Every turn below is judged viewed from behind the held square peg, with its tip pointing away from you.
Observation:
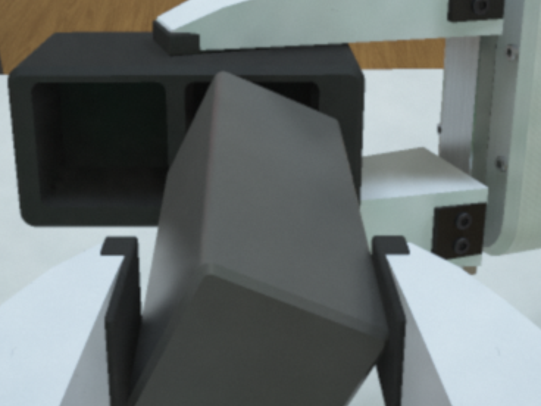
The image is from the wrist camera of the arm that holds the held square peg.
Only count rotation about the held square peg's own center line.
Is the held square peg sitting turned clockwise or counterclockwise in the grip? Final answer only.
Clockwise
